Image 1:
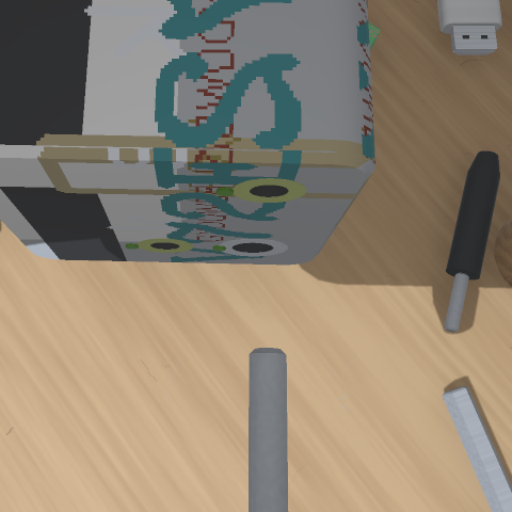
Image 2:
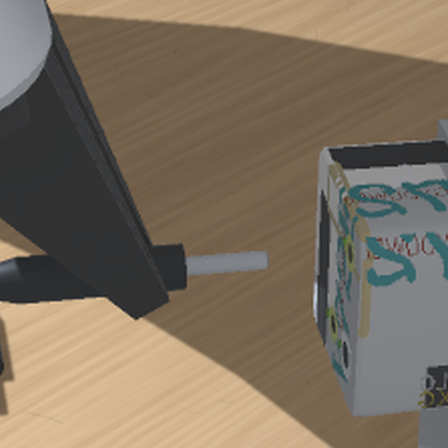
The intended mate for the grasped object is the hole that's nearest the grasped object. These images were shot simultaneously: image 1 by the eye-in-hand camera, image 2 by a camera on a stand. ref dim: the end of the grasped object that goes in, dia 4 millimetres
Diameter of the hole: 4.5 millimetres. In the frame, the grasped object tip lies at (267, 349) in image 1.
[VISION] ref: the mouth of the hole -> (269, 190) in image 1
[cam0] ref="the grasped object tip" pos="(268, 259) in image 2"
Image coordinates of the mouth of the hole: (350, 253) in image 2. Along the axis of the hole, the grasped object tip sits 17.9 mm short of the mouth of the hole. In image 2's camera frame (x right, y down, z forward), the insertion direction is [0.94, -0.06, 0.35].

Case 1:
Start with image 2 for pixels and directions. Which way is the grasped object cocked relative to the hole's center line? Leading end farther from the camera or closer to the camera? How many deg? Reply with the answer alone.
0°
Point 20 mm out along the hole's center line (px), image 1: (269, 369)
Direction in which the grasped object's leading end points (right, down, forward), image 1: [0.03, -0.96, 0.28]
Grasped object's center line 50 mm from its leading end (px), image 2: (26, 279)
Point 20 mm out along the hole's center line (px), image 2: (258, 260)
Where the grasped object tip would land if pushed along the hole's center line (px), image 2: (350, 252)
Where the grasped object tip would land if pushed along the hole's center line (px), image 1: (267, 190)
